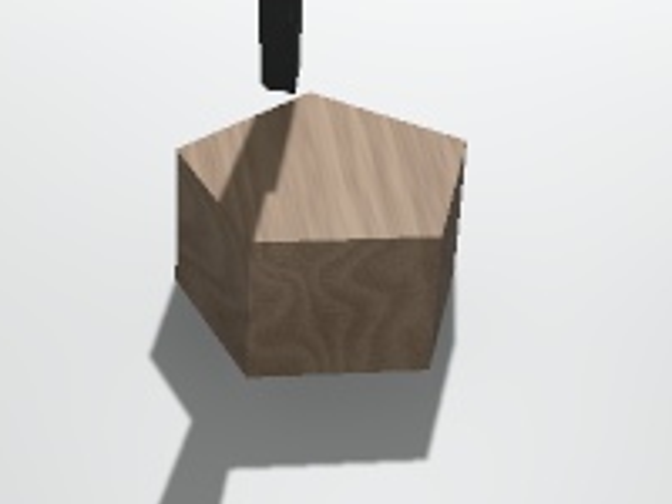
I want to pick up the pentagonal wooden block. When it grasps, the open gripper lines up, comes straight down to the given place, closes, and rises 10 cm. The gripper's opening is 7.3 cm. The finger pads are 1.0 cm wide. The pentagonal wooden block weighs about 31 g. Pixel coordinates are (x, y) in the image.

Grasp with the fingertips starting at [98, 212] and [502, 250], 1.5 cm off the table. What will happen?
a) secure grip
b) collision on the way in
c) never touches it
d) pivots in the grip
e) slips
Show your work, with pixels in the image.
Way in: clear.
The fingers overlap it by 1.3 cm from their tips.
Width at the pads: 4.9 cm
Once gripped, the pads press on it head-on.
Weight: about 31 g
Center of mass: [325, 236], 0.2 cm horizontally from the middle of where it's gripped
The pads can hold that.
Answer: a
